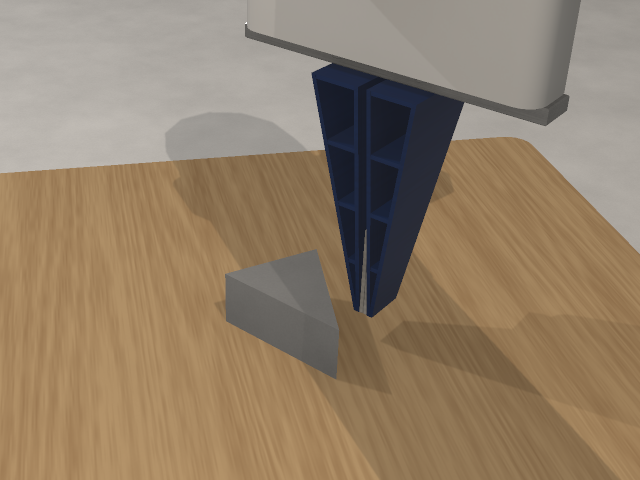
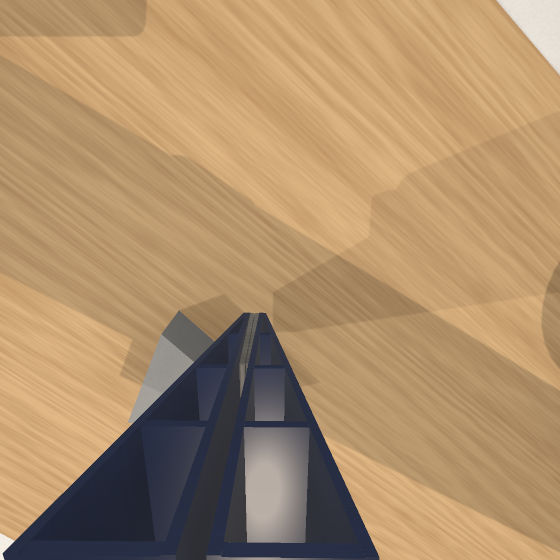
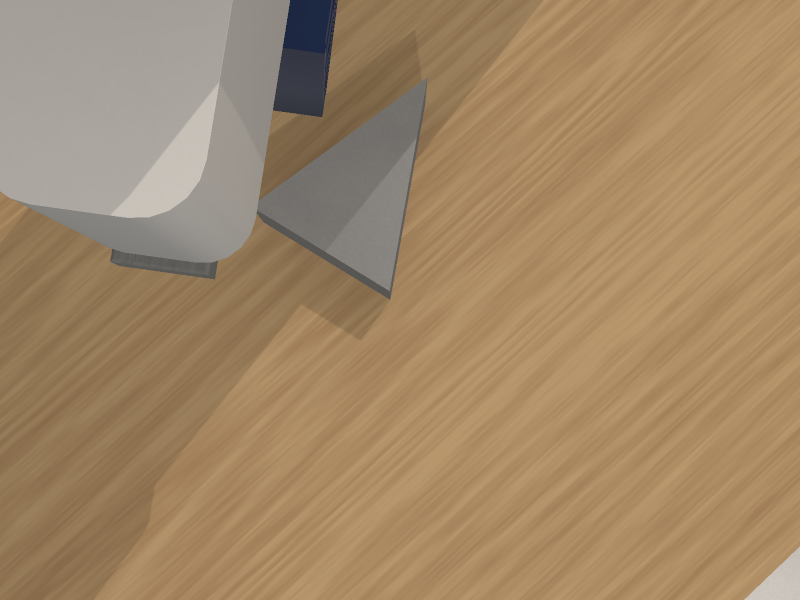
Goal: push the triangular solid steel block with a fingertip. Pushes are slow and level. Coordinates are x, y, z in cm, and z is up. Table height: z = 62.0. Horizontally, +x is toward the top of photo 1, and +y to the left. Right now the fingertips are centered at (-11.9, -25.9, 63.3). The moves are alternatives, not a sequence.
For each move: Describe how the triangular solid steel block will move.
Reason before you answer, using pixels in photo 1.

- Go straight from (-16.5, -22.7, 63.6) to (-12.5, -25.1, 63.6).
Center of mass: (292, 306)
Path: (295, 366) to (356, 306)
Looking along the push, its line passes 2.4 cm right of the center of mass.
Pushing on the right turns it counterclockwise.
Answer: It slides, and turns counterclockwise by about 55° (seen from above).

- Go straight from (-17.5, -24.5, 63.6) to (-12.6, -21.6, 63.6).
Center of mass: (292, 306)
Path: (344, 387) to (270, 304)
Looking along the push, its line passes 1.0 cm left of the center of mass.
The fingertip meets that side 68° from head-on, so it slides along it, and the force ends up near the center of mass.
Answer: It slides along with almost no turn.
